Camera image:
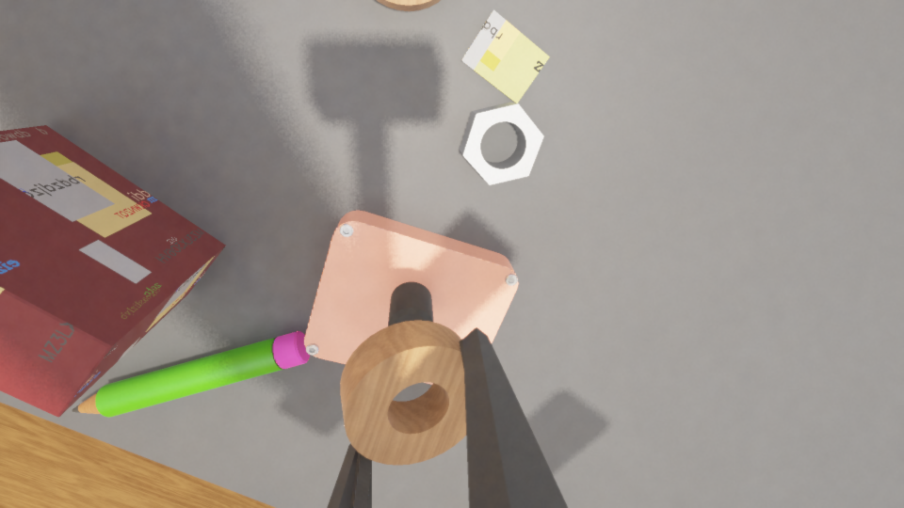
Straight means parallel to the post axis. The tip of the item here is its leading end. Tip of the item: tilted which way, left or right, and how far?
14° to the left
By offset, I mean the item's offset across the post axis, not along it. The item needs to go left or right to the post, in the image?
Right
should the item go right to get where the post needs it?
yes
